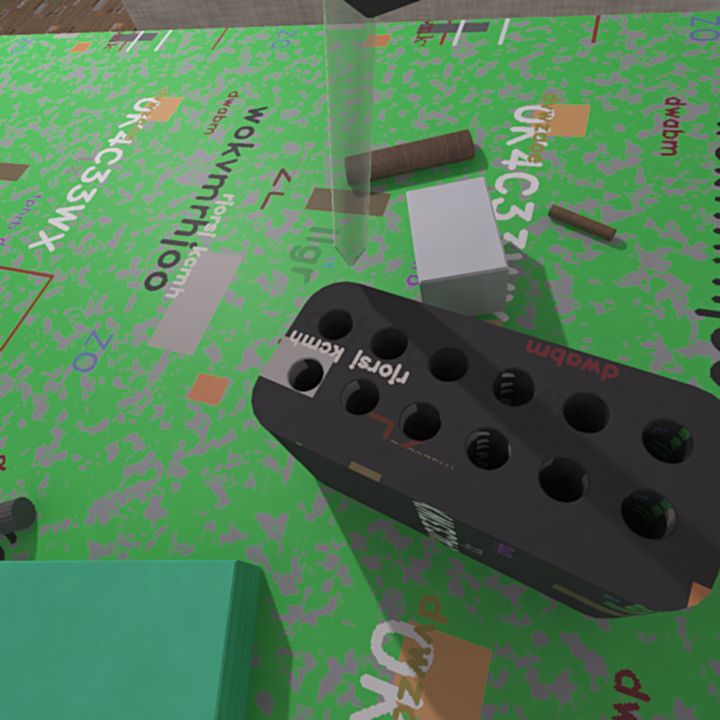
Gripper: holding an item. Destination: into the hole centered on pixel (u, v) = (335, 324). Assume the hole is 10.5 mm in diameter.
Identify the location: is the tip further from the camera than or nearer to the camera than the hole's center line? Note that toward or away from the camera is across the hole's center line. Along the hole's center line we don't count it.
Further
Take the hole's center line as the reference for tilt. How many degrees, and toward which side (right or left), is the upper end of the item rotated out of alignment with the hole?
12° to the right
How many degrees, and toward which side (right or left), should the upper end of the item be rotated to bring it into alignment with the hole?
12° to the left
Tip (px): (350, 262)
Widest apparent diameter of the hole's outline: 36 px
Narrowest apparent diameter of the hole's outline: 29 px
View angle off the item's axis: 41 degrees
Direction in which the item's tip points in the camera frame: [-0.02, 0.49, 0.87]
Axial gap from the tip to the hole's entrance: 2.0 mm
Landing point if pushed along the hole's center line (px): (352, 267)
